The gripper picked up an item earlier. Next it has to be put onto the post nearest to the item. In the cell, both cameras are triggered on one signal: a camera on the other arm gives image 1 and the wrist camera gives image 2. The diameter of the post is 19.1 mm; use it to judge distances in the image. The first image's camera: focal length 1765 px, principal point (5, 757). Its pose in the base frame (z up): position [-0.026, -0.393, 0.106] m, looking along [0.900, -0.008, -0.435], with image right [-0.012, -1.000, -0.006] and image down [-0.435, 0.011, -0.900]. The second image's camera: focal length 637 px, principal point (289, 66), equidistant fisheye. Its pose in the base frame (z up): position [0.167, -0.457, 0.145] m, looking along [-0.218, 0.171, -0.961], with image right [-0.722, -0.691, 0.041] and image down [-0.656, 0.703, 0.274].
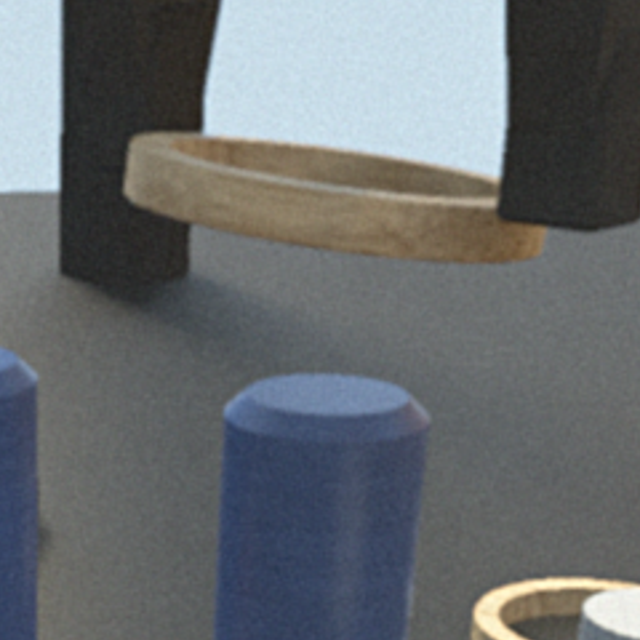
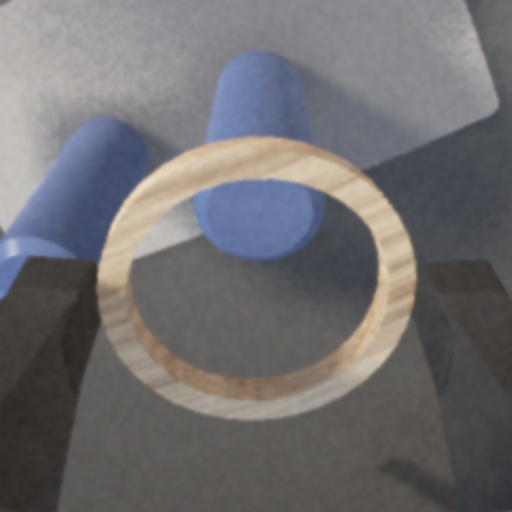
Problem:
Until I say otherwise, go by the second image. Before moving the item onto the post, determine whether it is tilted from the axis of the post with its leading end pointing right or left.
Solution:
left

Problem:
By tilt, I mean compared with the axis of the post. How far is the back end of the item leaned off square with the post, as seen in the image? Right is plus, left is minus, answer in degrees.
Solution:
4°

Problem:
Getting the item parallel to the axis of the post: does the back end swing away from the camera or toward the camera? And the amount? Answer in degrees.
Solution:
5° away

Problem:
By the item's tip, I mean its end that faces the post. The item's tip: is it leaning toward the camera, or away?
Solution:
away

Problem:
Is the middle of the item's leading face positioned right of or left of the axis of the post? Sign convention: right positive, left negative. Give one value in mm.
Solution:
-0.4
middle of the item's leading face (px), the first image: (330, 220)
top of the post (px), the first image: (327, 393)
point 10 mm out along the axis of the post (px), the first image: (335, 284)
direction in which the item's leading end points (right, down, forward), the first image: [-0.11, 0.90, 0.43]
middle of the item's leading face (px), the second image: (256, 281)
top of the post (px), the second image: (259, 212)
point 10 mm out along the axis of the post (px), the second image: (259, 250)
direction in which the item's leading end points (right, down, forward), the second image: [-0.12, -0.18, 0.98]
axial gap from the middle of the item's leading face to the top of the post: 15.7 mm
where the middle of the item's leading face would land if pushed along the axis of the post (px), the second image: (256, 218)
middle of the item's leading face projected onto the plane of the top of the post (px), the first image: (317, 394)
